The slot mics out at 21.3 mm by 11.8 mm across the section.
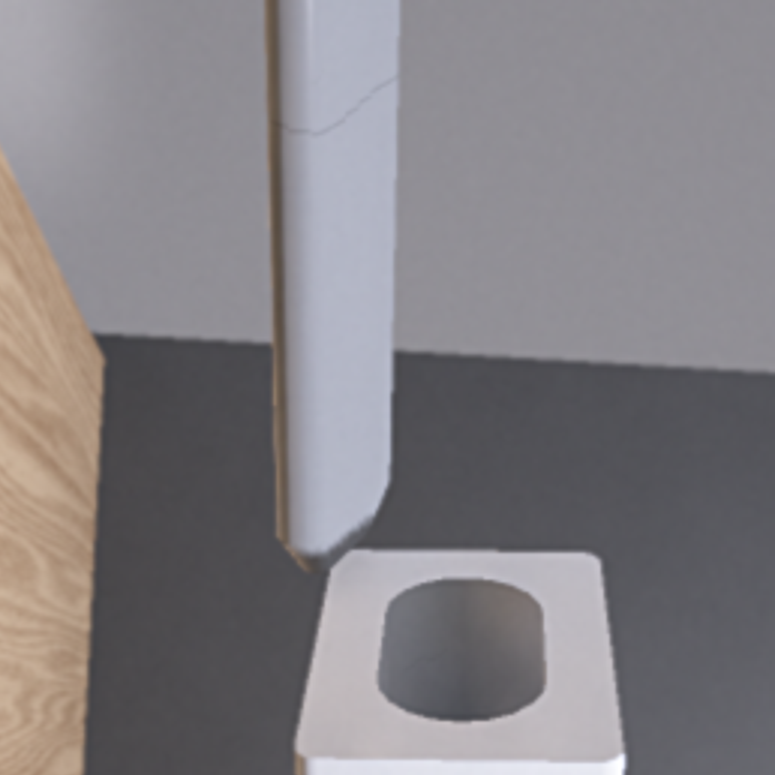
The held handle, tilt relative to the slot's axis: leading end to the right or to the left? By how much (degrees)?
Left, 1.9 degrees

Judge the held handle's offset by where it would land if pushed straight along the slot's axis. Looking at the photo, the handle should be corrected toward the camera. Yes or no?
Yes

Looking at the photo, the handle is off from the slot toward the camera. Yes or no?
No

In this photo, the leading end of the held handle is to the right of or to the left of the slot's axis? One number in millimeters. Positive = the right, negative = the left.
-9.6

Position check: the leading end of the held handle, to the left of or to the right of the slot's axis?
Left

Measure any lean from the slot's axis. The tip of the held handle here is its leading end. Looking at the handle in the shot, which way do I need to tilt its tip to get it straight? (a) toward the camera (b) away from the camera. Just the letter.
a

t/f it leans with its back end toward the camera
true

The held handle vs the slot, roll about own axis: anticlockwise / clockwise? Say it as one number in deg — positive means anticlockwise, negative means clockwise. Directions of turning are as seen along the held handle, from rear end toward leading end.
-24.7

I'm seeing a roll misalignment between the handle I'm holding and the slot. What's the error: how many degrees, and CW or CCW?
24.7° CW

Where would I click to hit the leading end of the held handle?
[335, 547]

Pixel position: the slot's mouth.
[463, 644]

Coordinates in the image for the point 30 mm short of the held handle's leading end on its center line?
[334, 188]

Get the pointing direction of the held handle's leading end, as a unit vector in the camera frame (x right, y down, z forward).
[-0.04, 0.82, 0.57]

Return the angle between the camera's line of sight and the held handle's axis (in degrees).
56.2 degrees

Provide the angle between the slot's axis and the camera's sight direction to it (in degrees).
61.0 degrees

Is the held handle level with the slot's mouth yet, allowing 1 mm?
Yes

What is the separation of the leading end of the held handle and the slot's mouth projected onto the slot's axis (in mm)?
0.6 mm

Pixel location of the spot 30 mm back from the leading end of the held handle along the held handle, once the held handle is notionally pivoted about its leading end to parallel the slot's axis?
[322, 169]

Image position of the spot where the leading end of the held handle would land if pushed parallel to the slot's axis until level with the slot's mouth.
[335, 554]

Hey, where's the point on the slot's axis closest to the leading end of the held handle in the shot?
[463, 636]
